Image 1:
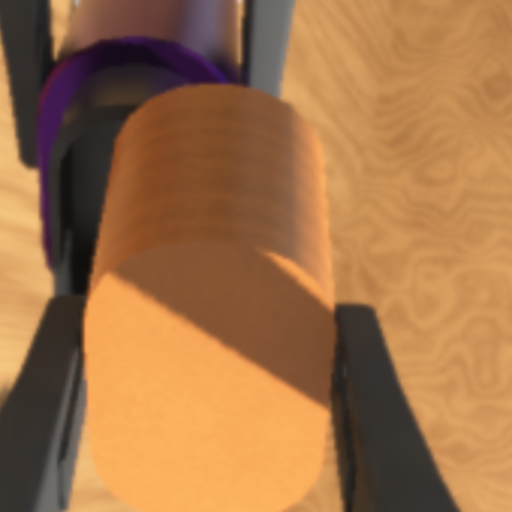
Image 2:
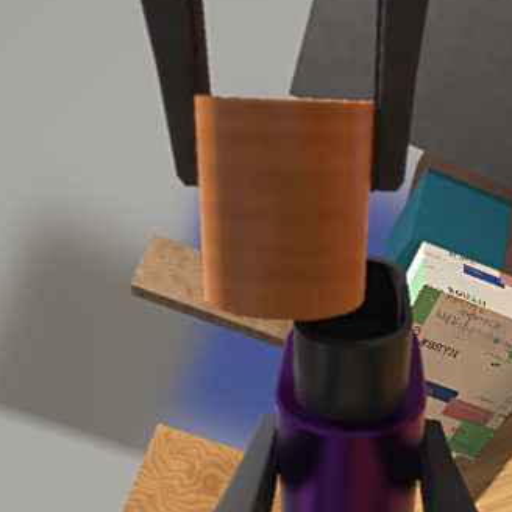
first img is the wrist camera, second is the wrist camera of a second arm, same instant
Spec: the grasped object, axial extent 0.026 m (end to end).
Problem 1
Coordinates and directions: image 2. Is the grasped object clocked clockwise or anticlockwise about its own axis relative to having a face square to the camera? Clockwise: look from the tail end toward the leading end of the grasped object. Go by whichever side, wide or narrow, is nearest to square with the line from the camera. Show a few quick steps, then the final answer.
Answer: Across its leading end, its midline runs from [217, 279] to [363, 285]
Square to the camera, that would run from [216, 281] to [362, 283]
So it's rolled about 6° clockwise
So: clockwise

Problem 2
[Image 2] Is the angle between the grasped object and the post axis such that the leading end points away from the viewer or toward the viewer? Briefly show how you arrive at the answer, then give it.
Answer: If it were straight, the grasped object would be seen about 64° from end-on
It's seen about 75° from end-on
Its tail end leans 75 - 64 = 11° away from the viewer, so its leading end points toward the viewer
So: toward

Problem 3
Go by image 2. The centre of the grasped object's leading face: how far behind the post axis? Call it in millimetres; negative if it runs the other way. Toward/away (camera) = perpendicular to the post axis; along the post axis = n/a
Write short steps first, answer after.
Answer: Image 2: leading end at [290, 282], post at [353, 294]
Image 1: leading end at [216, 225], post at [130, 236]
Let g be the gap along the axis, d the offset away from image 2's camera, and s the offset to the right in image 2
s ≈ -9.8 mm
In image 2 it looks 1.6 mm out along the axis: 0.89 g + 0.46 d + 0.02 s = 1.6
In image 1 it looks -2.6 mm out along the axis: 0.46 g + 0.87 d + 0.18 s = -2.6
Solving: g = 3.5 mm, d = -2.8 mm
So: -2.8

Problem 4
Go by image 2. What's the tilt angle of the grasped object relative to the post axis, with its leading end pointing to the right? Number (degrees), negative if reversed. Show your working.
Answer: Leading end at [290, 282]
20 mm back along its center line: [291, 143]
If it were straight, that would be at [286, 148]
The difference has a component of 4.0 px to the right
At about 7.32 px/mm, that's 4.0 / 7.32 = 0.5 mm
Its tail end leans asin(0.5 / 20) = 1° that way, so its leading end points to the left
So: -1

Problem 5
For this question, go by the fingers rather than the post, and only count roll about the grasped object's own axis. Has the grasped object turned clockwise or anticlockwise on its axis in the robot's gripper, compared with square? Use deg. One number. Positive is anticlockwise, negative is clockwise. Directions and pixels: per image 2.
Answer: 0

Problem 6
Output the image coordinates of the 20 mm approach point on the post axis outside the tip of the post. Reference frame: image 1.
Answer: [115, 329]

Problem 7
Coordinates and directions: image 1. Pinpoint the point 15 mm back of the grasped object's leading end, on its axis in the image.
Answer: [211, 317]

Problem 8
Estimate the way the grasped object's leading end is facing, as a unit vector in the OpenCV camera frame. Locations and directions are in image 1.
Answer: [0.03, -0.58, 0.82]

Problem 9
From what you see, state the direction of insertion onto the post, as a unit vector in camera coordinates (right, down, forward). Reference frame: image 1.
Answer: [0.01, -0.41, 0.91]

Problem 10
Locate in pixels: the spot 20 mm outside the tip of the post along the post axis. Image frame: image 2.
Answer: [357, 168]

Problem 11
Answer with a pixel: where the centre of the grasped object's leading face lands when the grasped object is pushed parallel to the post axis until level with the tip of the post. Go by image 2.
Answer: [291, 303]

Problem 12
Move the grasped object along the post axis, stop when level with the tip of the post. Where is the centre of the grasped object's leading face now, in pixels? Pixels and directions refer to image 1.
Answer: [216, 211]
